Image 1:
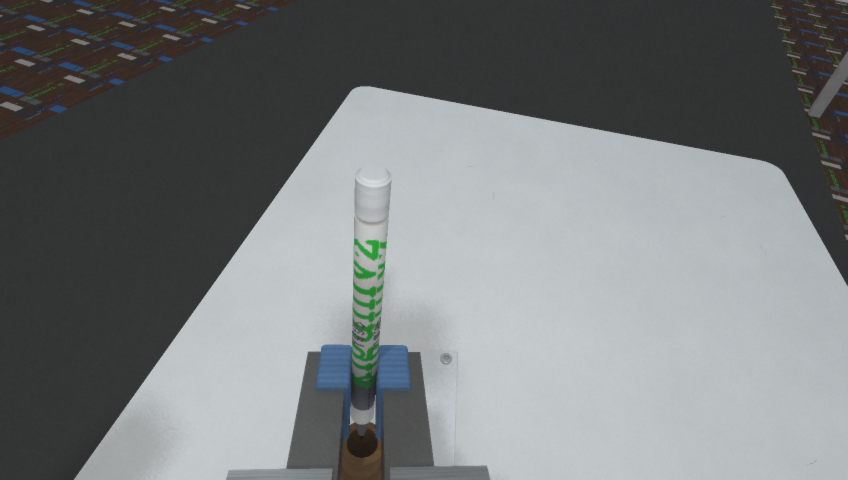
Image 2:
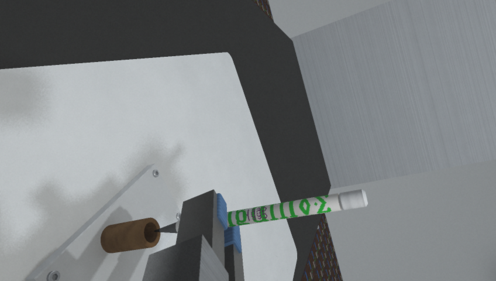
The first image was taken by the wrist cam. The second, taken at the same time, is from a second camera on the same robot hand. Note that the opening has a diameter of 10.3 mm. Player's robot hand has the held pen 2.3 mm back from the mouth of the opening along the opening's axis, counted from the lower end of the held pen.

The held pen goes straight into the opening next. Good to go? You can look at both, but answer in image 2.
Yes. It's lined up and straight, so slide it straight in.
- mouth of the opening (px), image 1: [362, 442]
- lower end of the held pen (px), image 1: [361, 438]
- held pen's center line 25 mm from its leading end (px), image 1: [363, 398]
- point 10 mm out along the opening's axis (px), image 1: [362, 427]
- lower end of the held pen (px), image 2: [154, 231]
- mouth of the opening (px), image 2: [151, 232]
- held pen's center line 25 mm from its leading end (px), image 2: [194, 224]
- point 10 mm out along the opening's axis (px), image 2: [166, 229]
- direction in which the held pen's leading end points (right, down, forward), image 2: [-0.91, 0.23, 0.35]
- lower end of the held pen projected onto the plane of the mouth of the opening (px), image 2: [151, 231]
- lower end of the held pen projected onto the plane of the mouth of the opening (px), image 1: [361, 442]
